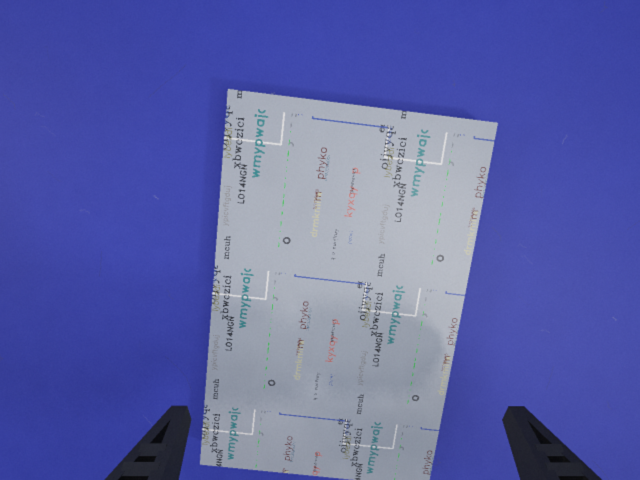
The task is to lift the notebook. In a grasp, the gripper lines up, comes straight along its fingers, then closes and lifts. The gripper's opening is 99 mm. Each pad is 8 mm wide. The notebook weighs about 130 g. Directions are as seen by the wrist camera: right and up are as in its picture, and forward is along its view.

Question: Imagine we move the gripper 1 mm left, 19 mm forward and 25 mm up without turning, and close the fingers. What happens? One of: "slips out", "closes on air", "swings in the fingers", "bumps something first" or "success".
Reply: closes on air

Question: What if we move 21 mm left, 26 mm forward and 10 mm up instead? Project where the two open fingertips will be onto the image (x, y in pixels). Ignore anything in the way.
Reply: (156, 356) and (419, 356)

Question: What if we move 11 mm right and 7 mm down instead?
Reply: (225, 433) and (541, 434)
